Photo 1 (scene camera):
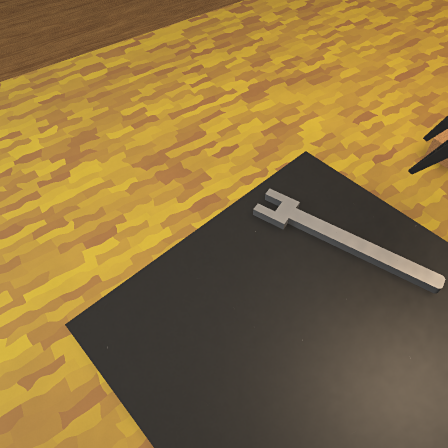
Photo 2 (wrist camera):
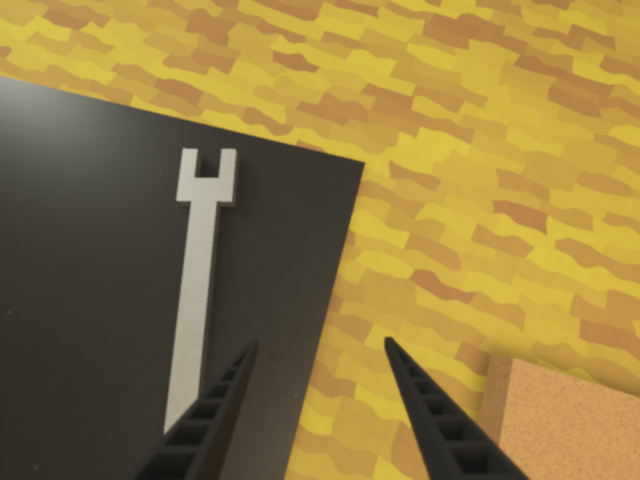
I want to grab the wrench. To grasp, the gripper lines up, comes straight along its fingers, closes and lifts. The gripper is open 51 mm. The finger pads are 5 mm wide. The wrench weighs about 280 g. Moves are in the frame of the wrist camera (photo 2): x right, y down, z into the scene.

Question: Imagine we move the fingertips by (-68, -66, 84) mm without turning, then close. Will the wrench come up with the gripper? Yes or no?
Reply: No

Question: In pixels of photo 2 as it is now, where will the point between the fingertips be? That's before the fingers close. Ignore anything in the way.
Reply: (214, 202)
